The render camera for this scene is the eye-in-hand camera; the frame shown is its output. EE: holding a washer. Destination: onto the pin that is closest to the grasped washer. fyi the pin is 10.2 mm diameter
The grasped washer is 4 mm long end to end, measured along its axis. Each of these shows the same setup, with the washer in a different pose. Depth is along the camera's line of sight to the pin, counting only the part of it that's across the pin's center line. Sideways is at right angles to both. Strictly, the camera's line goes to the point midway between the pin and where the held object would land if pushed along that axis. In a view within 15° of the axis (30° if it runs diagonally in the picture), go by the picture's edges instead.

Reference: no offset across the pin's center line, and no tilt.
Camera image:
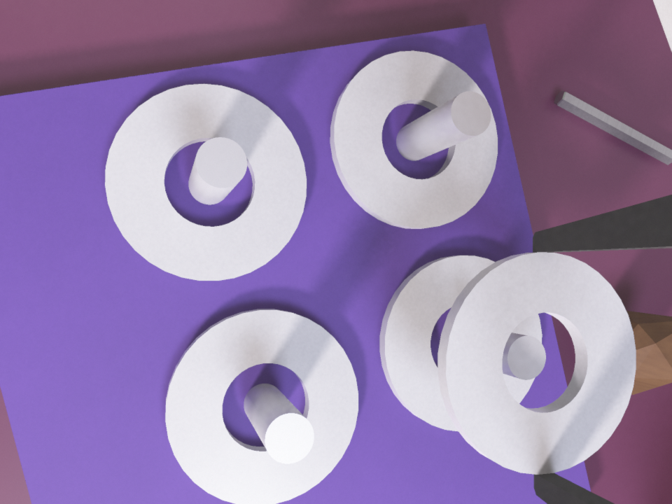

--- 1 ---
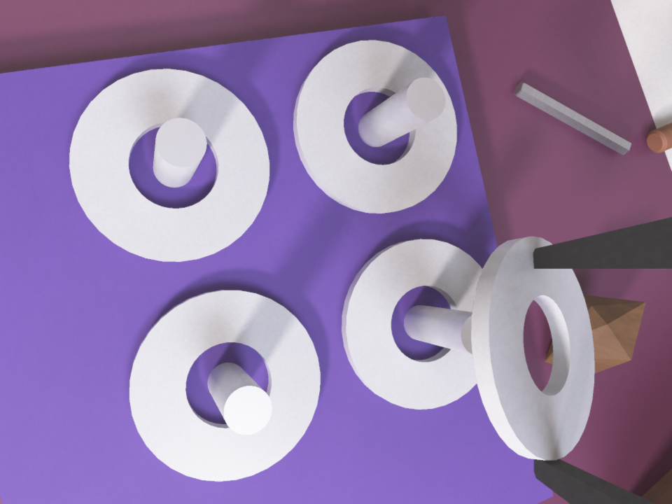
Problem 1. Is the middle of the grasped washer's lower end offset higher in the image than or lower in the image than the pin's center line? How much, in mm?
0.2 mm lower
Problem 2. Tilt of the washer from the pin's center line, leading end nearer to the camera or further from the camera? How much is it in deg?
25° nearer
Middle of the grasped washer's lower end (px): (530, 345)
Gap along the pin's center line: 11.3 mm

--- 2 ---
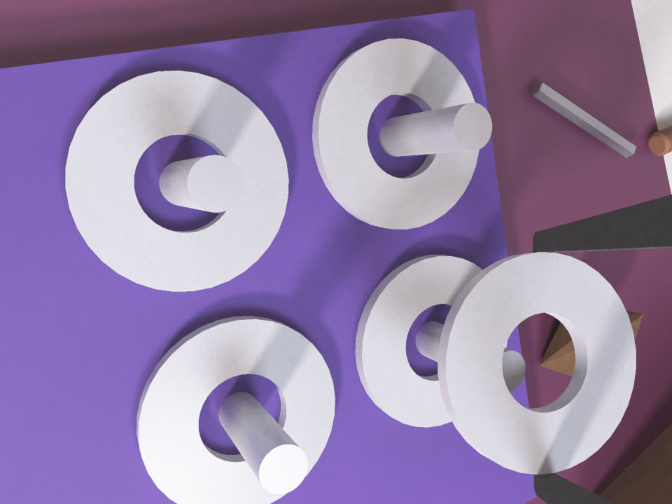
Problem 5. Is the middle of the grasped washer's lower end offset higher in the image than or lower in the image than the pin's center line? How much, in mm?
4.8 mm higher
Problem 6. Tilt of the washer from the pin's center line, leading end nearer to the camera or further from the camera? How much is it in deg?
11° further
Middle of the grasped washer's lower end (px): (534, 359)
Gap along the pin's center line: 6.2 mm

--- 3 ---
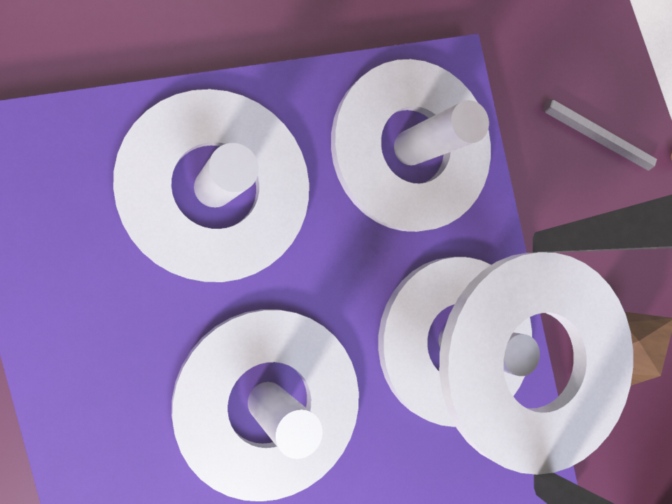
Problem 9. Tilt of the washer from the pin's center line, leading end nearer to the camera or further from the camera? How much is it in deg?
0°
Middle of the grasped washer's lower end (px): (534, 359)
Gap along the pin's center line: 8.8 mm

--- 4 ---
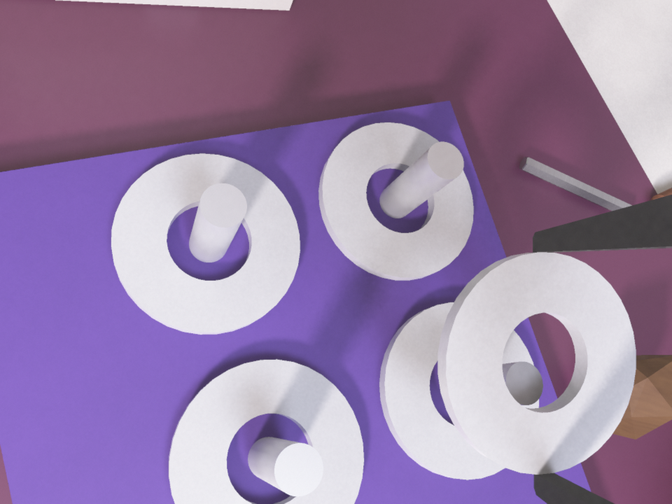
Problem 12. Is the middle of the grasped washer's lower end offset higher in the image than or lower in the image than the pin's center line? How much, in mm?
5.0 mm higher
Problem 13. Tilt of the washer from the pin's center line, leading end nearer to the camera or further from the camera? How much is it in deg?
2° further
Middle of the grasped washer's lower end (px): (534, 359)
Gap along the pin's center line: 7.6 mm

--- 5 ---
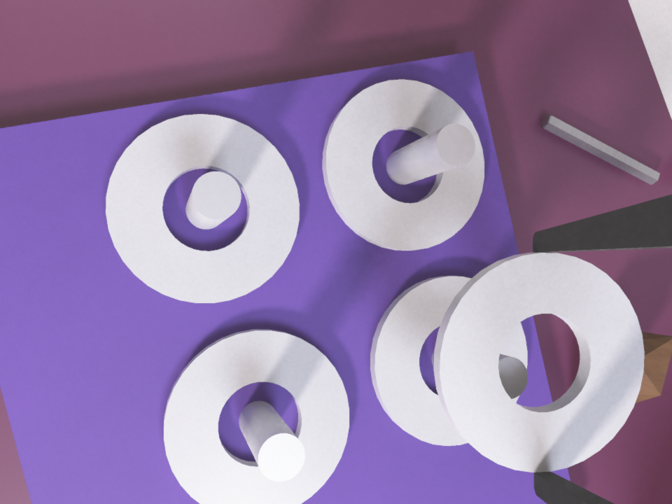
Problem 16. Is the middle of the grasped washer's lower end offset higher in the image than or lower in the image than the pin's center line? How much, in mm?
5.9 mm higher
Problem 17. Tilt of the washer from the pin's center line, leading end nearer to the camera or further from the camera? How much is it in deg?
6° further
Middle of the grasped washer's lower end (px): (535, 359)
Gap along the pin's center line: 9.7 mm
